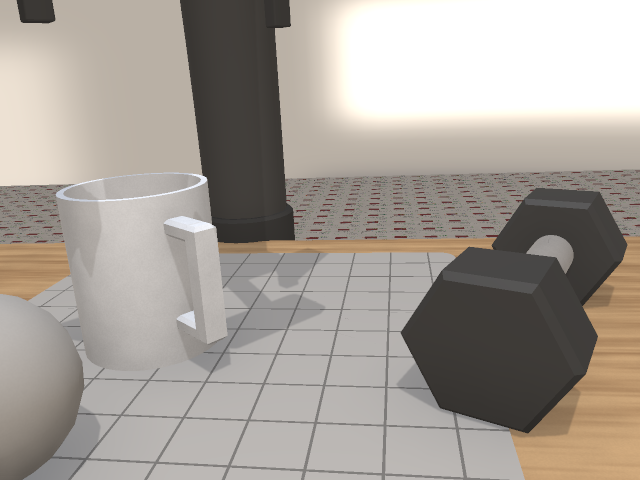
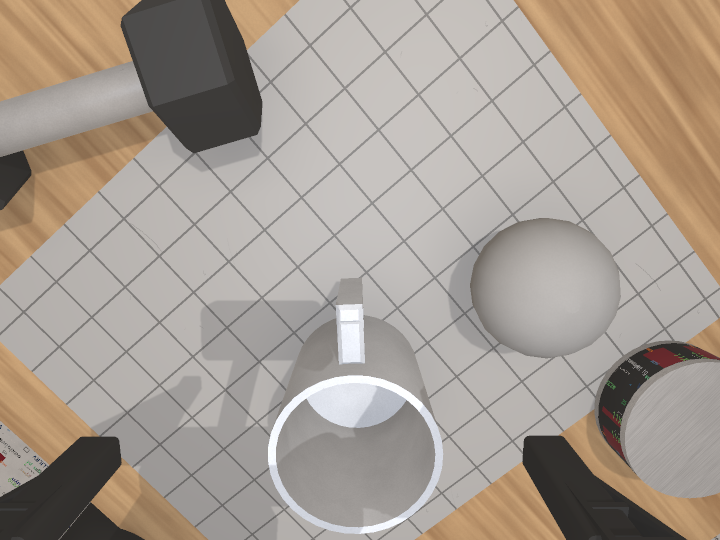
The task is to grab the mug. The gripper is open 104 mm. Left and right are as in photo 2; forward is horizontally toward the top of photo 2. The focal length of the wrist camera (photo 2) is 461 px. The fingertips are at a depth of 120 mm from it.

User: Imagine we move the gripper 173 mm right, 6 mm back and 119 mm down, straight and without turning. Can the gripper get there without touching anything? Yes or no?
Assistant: No
